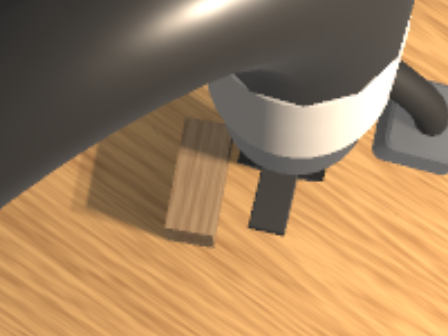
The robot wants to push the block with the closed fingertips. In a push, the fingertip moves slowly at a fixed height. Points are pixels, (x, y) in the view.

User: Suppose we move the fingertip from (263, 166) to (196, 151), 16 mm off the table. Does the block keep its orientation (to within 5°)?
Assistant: No
